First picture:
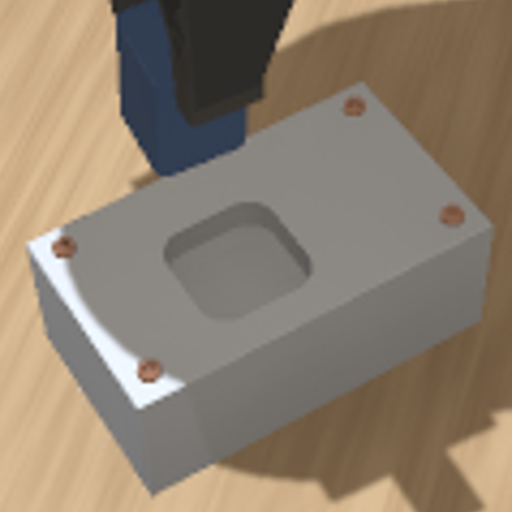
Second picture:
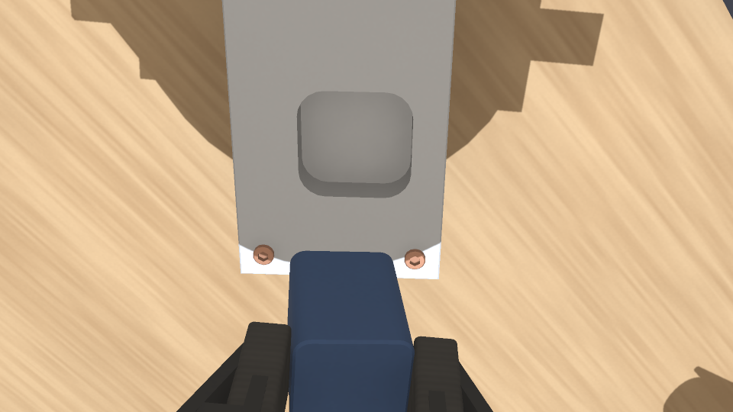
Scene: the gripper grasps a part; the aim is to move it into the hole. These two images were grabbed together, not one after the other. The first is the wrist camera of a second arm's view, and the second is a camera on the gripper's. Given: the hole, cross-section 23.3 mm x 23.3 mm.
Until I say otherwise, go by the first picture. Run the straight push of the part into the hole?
No. Tilt the part's tail end 4° to the left and 7° further from the camera, pivoting on its leading end. Roll it 4° anticlockwise, as seen from its tail end. Shift the part 7.6 mm to the right and 3.5 mm further from the camera. Then slide it straight in.
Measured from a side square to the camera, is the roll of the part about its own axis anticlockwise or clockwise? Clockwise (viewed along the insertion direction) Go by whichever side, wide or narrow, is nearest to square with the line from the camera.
anticlockwise
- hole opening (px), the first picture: (237, 259)
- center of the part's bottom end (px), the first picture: (182, 126)
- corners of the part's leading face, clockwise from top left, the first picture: (115, 107), (205, 71), (251, 145), (159, 182)
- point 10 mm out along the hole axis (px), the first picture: (235, 226)
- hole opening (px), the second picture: (354, 146)
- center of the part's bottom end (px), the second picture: (339, 293)
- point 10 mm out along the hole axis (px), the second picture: (352, 166)
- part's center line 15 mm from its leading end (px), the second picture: (346, 350)
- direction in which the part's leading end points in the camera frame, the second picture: [-0.10, -0.46, 0.88]
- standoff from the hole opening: 41.5 mm
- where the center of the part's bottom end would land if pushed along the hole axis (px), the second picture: (352, 182)
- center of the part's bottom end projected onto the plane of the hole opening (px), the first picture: (197, 278)
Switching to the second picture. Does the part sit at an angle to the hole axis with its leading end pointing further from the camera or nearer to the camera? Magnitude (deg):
1° further
